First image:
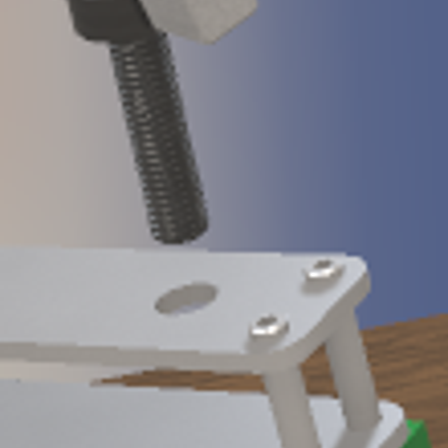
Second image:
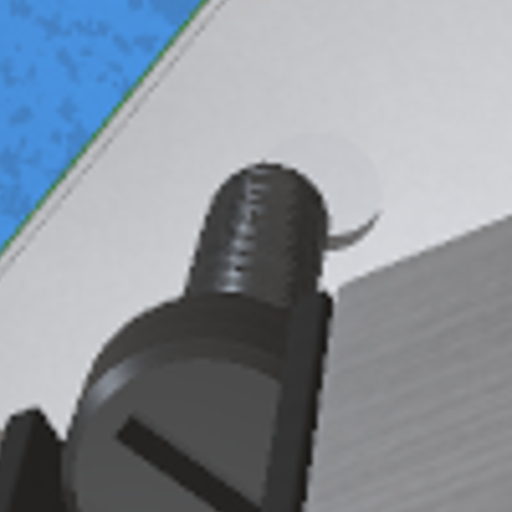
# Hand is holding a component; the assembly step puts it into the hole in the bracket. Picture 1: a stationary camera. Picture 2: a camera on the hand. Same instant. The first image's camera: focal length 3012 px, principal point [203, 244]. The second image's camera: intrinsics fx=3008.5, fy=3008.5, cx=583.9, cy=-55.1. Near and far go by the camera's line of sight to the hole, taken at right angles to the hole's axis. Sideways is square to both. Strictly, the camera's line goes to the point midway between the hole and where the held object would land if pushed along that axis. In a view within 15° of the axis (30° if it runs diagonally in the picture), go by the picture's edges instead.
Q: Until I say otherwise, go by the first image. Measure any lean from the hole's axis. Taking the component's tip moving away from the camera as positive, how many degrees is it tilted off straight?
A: 6.2°
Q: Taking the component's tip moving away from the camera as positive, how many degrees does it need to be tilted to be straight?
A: -6.2°
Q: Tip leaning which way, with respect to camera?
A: Away from the camera.
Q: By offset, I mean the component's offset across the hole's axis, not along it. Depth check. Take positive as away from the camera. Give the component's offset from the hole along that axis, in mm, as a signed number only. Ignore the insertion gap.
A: +2
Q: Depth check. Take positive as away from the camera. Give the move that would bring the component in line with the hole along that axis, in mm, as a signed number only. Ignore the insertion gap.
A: -2
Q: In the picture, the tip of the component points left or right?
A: left
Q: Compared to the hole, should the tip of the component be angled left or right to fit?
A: Right.
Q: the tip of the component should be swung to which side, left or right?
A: right
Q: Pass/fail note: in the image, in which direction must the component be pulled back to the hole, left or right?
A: Left
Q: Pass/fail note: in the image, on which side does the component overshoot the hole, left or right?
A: Right
